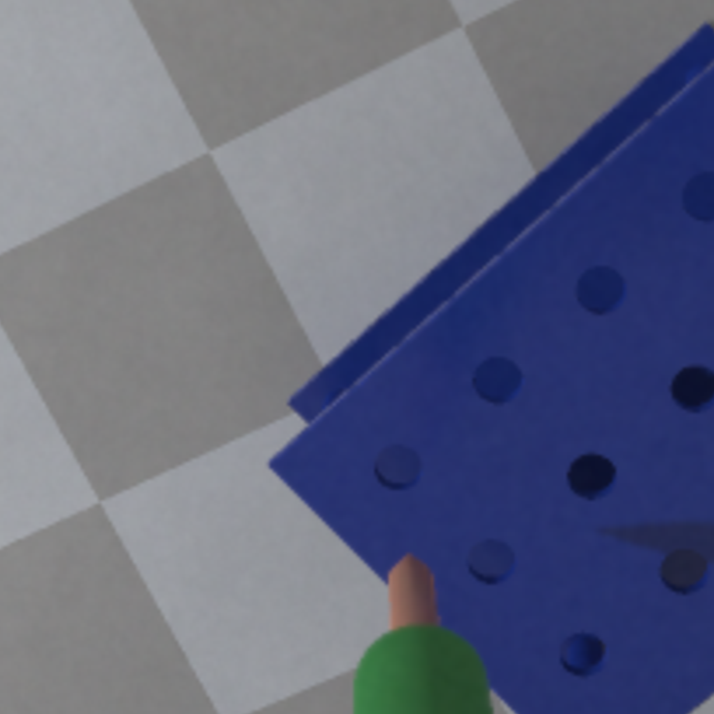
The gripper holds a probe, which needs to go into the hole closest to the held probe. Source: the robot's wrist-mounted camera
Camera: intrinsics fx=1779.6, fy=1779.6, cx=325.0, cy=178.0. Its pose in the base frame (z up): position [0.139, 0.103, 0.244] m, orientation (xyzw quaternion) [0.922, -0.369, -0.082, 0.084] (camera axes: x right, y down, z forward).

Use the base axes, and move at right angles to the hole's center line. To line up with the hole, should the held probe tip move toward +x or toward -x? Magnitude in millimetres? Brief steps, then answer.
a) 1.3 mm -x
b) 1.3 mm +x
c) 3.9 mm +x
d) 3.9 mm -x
Move to the right ≈ -2.6 mm, along [0.64, -0.77, 0.00]
Move away from the viewer ≈ -3.9 mm, along [-0.77, -0.64, 0.00]
x: -2.6 × 0.64 + -3.9 × -0.77 = 1.3 mm
So: b
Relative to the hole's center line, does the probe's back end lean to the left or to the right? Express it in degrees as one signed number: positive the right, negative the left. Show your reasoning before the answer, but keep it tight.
Leading end at [408, 556]
30 mm back along its center line: [418, 659]
If it were straight, that would be at [395, 679]
The difference has a component of 19.8 px to the right
At about 9.68 px/mm, that's 19.8 / 9.68 = 2.0 mm
Its back end leans asin(2.0 / 30) = 4° that way, so its leading end points to the left
So: 4
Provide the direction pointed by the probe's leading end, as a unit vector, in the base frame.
[-0.11, 0.00, -0.99]
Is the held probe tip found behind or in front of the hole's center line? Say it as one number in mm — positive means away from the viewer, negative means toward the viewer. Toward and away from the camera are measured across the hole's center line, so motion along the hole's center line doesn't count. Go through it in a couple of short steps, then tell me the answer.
Leading end at [408, 556], hole at [398, 467]
Gap along the axis ≈ 18.1 mm
Pushed straight in, it lands at [414, 497]
Its miss has a component of 27.8 px away from the viewer
Scale that way ≈ 7.21 px/mm
Offset = 27.8 / 7.21 = 3.9 mm
So: 3.9
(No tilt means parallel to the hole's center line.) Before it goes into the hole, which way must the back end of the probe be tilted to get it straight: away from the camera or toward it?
The back end must be tilted 5° away from the camera.
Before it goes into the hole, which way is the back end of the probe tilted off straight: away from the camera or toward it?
The back end is tilted 5° toward the camera.
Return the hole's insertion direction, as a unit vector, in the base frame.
[0.00, 0.00, -1.00]
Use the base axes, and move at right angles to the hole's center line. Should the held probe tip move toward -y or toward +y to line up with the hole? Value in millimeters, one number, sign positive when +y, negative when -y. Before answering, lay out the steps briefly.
Move to the right ≈ -2.6 mm, along [0.64, -0.77, 0.00]
Move away from the viewer ≈ -3.9 mm, along [-0.77, -0.64, 0.00]
y: -2.6 × -0.77 + -3.9 × -0.64 = 4.5 mm
So: 4.5
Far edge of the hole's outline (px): [395, 490]
